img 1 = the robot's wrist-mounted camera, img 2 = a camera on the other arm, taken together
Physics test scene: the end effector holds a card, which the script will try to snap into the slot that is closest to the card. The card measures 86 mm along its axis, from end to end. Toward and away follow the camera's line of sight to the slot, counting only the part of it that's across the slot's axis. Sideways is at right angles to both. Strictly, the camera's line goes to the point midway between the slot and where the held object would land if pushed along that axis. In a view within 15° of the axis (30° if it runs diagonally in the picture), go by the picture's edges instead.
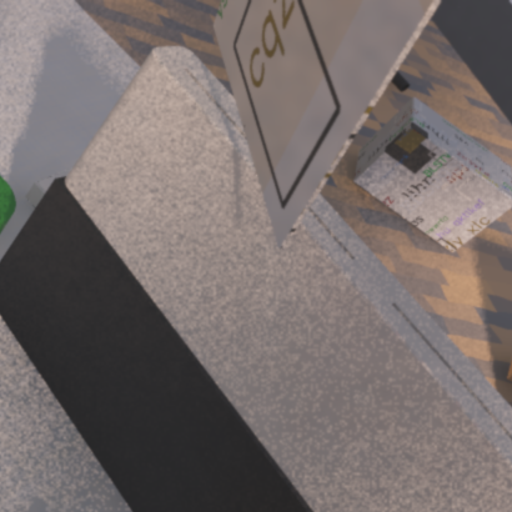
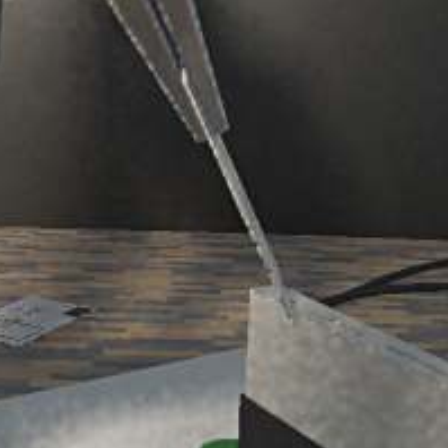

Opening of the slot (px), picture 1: x=264, y=158
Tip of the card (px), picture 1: x=245, y=129
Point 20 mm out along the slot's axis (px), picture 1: x=332, y=84
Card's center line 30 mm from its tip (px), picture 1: x=295, y=11
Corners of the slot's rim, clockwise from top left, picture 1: x=186, y=71, x=189, y=71, x=351, y=254, x=348, y=255
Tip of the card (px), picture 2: x=284, y=295
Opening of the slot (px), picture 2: x=314, y=311
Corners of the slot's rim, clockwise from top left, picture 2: x=271, y=292, x=274, y=292, x=363, y=334, x=360, y=334
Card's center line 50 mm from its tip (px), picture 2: x=226, y=164
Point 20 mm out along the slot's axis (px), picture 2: x=318, y=254
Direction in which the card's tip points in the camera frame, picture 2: [0.34, 0.82, 0.47]
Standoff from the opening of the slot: 6.0 mm
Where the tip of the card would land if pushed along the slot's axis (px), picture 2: x=283, y=312
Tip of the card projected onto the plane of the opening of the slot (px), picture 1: x=226, y=151
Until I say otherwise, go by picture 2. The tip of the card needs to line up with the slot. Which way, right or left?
Right
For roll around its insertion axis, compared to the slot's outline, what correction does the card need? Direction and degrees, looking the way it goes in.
Counterclockwise 27°
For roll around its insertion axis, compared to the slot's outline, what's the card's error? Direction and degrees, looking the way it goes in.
Clockwise 27°
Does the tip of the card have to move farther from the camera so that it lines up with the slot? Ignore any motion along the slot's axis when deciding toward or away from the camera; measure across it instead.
Yes
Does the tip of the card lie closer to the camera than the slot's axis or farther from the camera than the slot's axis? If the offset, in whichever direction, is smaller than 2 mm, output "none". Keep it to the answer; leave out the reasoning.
Closer
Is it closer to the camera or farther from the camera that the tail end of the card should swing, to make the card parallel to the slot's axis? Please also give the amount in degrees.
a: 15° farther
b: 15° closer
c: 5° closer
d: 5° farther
a
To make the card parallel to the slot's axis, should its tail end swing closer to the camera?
No
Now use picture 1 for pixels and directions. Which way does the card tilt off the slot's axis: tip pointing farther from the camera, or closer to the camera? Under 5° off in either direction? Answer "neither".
Farther
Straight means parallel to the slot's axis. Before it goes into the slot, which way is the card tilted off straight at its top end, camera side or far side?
Camera side
